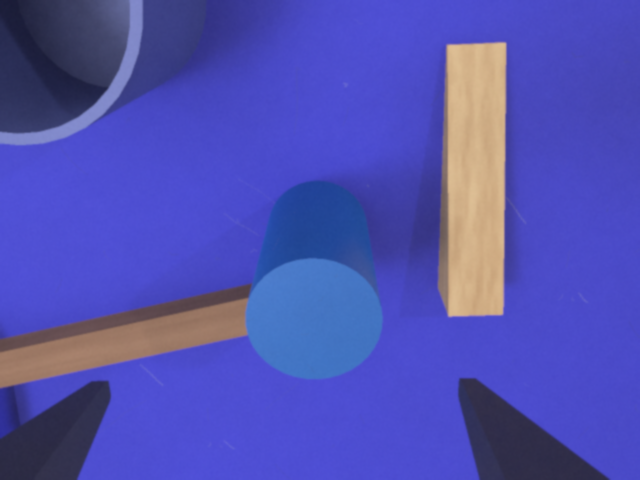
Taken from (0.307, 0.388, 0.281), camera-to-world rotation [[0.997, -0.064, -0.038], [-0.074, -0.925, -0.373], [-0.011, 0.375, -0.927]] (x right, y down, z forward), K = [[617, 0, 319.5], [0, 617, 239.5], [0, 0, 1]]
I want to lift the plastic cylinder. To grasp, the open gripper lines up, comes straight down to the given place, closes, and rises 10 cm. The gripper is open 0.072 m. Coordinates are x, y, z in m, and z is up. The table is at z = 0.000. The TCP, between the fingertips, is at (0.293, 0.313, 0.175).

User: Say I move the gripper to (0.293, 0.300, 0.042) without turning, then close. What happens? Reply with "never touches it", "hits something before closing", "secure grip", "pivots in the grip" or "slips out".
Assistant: secure grip

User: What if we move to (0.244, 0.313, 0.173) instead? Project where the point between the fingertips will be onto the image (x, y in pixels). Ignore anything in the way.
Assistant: (54, 394)

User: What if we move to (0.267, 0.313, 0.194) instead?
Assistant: (134, 460)

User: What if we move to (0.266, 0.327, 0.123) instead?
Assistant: (197, 241)

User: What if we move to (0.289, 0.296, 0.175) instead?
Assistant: (275, 454)

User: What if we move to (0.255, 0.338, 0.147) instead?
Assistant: (121, 238)

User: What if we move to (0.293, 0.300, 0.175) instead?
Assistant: (289, 441)
